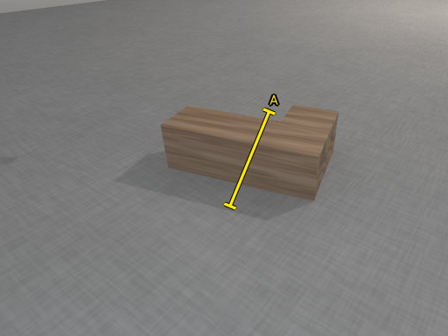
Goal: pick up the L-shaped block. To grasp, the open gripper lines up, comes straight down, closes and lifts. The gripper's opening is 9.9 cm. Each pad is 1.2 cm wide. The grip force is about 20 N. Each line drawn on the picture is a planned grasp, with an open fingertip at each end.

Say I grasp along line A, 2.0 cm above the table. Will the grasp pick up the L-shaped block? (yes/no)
yes
